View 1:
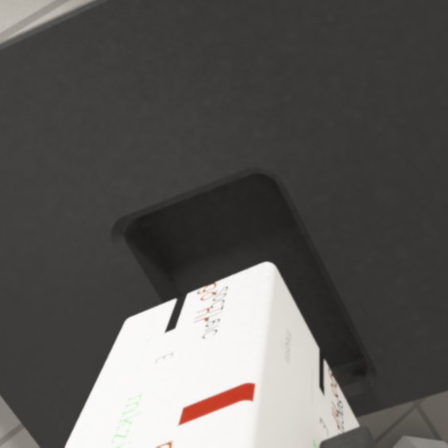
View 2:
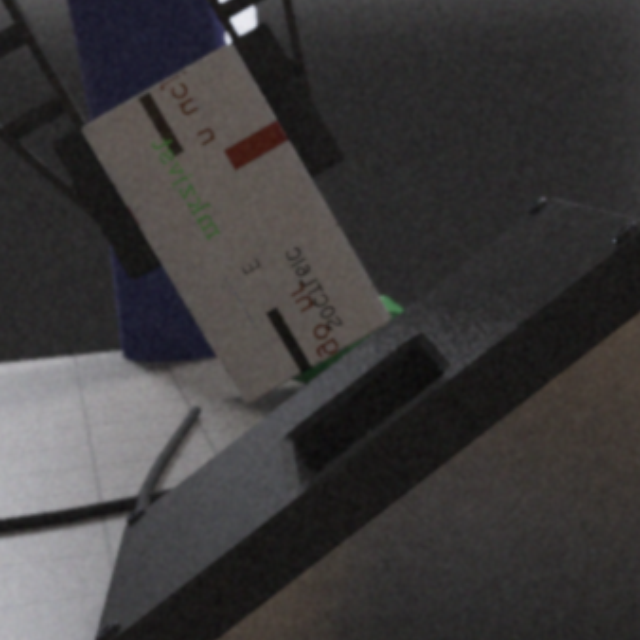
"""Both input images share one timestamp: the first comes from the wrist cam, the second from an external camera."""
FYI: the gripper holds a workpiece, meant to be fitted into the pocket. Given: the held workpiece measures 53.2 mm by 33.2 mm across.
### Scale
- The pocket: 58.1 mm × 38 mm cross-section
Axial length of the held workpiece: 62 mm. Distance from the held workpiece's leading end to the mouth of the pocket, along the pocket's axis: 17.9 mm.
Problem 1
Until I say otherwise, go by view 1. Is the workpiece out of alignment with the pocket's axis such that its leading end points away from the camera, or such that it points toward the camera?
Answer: away

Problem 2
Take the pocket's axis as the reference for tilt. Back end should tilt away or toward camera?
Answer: away

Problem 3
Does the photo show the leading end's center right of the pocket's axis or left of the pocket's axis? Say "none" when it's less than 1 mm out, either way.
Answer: right

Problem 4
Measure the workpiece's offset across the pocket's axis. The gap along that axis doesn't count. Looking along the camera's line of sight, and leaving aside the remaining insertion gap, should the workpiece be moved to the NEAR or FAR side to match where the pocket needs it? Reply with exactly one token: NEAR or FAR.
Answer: NEAR
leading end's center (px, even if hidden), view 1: (255, 391)
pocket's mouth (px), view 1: (248, 309)
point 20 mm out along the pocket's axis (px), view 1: (228, 362)
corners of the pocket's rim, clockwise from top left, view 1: (112, 229), (267, 170), (373, 382), (232, 425)
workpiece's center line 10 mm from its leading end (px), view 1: (251, 421)
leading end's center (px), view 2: (314, 346)
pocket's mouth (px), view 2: (359, 405)
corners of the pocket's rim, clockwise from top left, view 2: (286, 434), (414, 335), (445, 372), (295, 487)
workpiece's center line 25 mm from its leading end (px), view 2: (253, 243)
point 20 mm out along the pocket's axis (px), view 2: (303, 334)
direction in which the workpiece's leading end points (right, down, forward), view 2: [0.49, 0.86, 0.14]
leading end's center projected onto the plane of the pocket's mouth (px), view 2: (365, 411)
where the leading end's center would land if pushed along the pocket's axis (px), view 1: (270, 342)

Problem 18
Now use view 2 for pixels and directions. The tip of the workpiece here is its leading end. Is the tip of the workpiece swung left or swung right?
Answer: It's swung left.

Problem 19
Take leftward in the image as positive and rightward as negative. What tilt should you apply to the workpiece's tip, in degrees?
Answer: -7°
